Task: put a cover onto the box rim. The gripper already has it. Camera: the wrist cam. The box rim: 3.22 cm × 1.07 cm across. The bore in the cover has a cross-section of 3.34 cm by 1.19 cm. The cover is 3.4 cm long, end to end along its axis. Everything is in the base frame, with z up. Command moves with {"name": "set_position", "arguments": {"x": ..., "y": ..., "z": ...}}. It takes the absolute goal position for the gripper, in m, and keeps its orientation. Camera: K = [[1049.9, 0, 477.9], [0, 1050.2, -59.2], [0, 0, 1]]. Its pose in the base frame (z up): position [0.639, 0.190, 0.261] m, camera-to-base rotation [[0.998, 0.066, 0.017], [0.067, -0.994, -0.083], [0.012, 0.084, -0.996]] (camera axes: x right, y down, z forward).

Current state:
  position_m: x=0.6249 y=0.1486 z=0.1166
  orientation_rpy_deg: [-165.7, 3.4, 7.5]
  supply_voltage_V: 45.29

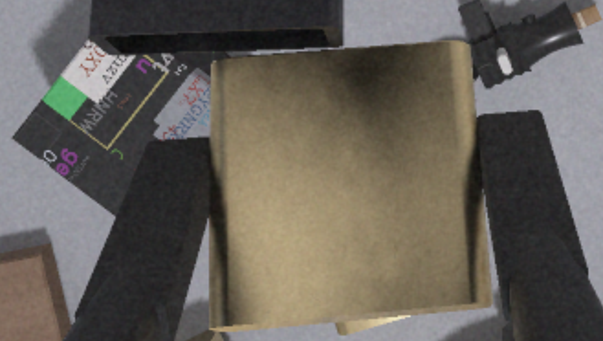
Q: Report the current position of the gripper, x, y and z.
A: x=0.6249 y=0.1486 z=0.1166

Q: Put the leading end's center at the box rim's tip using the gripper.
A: {"name": "set_position", "arguments": {"x": 0.6092, "y": 0.1522, "z": 0.1254}}
